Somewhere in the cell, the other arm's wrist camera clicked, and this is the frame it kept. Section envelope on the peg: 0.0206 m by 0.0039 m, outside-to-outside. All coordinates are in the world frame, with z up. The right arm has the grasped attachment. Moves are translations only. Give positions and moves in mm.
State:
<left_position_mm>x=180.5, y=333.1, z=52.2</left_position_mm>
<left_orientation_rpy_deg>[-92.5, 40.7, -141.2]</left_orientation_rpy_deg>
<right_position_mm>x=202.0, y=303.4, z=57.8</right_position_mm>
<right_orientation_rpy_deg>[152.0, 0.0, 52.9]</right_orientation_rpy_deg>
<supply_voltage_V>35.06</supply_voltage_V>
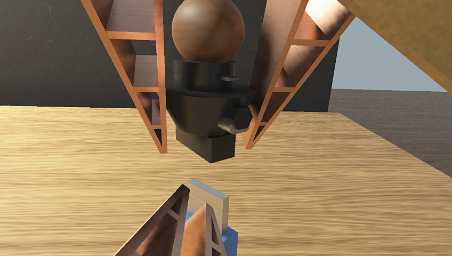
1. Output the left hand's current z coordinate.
52.2 mm

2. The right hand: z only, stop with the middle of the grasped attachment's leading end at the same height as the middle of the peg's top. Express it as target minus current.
x=0.0, y=0.0, z=-17.6

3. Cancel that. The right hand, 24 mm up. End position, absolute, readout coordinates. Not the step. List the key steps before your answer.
Now at x=202.0, y=303.4, z=57.8
Move by x=0.0, y=0.0, z=24.0
x: 202.0 + 0.0 = 202.0
y: 303.4 + 0.0 = 303.4
z: 57.8 + 24.0 = 81.8
Answer: x=202.0, y=303.4, z=81.8
